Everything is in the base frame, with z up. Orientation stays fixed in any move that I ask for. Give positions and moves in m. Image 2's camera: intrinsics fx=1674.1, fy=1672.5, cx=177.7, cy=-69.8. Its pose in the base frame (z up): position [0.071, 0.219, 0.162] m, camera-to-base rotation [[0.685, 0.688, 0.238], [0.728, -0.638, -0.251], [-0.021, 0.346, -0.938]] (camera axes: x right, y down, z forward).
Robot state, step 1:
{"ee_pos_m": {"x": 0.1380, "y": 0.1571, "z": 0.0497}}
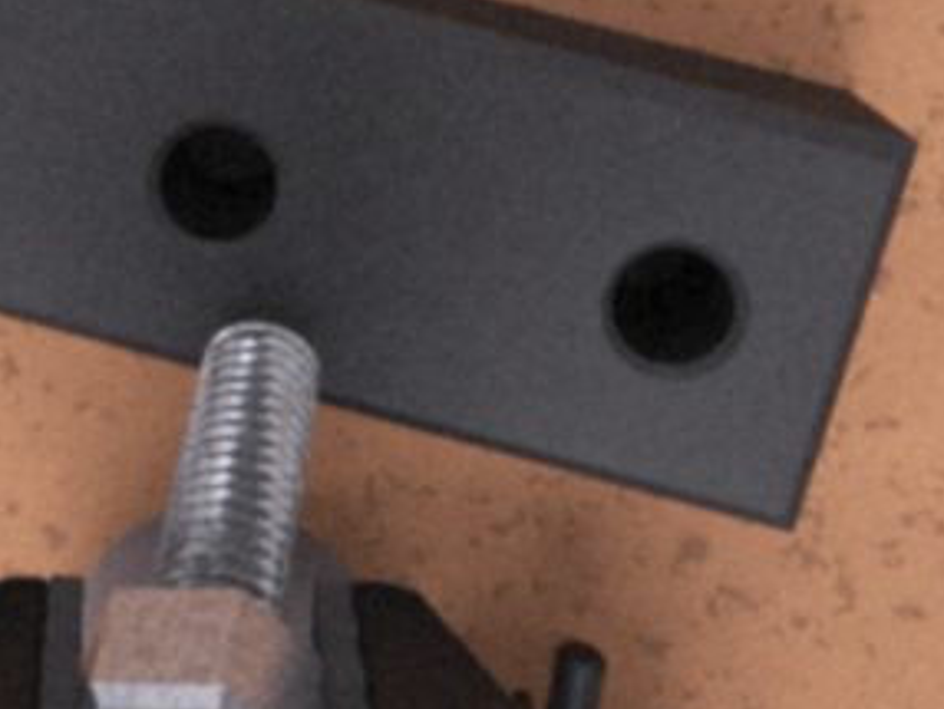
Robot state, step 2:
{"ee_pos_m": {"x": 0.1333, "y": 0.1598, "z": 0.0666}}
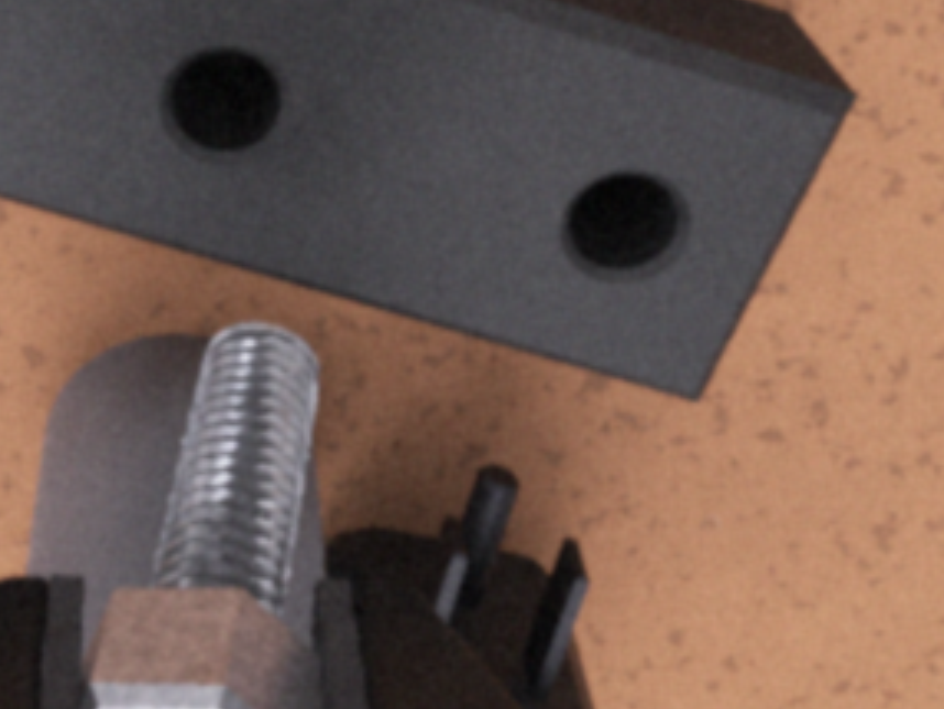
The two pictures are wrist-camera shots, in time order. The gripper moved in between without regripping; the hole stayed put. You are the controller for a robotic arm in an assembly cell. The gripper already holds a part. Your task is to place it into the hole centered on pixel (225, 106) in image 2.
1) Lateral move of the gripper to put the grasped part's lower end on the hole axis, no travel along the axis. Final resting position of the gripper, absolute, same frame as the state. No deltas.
{"x": 0.1207, "y": 0.1673, "z": 0.0666}
